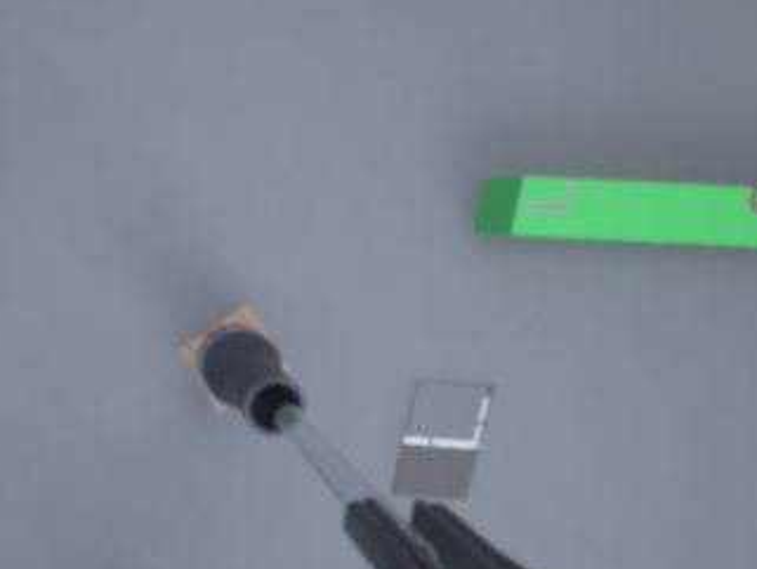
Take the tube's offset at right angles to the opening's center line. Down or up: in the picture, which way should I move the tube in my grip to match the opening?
up
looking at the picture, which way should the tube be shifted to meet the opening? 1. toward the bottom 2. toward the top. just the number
2
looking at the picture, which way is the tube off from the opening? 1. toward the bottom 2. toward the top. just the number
1
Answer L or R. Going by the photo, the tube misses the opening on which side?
R
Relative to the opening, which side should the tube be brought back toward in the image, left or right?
Left
